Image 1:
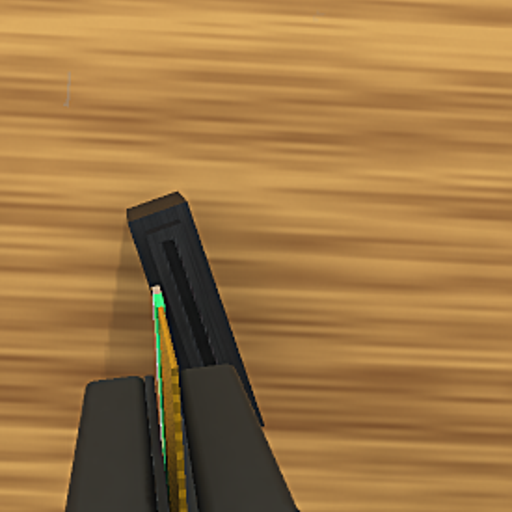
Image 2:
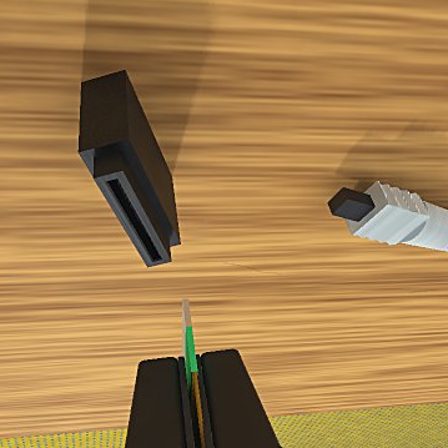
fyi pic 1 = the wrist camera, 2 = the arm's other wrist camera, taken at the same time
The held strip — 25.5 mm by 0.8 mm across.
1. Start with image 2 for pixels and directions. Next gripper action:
Turn the held strip 15.5° anticlockwise, as seen from its tail end. Shift the held strip 6.4 mm to the left and 1.2 mm away from the viewer. Then slide it straight in.
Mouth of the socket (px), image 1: (199, 332)
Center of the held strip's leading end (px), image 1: (163, 406)
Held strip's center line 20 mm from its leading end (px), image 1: (176, 492)
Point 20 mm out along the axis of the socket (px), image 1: (216, 377)
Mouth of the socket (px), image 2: (136, 224)
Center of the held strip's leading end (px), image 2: (184, 340)
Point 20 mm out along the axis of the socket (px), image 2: (142, 324)
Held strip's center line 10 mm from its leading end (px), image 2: (192, 407)
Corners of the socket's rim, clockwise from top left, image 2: (107, 182), (116, 179), (161, 259), (153, 261)
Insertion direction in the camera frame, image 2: [-0.11, -0.71, 0.70]
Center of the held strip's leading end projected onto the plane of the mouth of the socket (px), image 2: (170, 217)
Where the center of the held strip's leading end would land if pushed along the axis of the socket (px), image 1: (153, 346)
